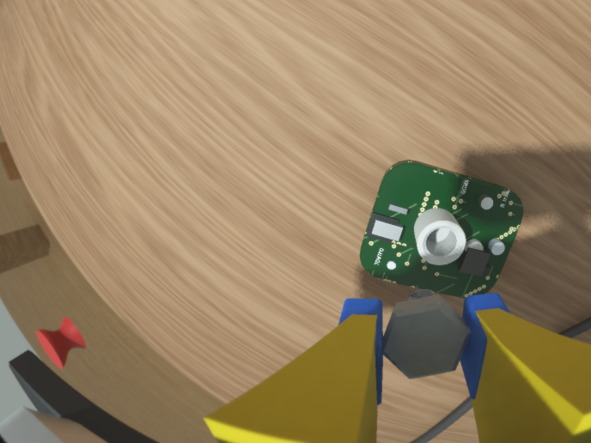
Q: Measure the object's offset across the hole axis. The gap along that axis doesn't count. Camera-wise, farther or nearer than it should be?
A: Farther

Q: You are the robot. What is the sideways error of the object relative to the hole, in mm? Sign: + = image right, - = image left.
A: -11 mm

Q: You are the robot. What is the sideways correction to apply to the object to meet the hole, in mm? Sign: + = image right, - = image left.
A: +11 mm

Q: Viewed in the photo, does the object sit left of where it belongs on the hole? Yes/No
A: Yes

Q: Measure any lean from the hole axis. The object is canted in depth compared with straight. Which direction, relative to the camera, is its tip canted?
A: Away from the camera

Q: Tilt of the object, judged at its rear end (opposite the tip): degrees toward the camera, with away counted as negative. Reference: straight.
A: 19°

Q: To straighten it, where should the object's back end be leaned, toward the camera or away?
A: It should be leaned away from the camera.
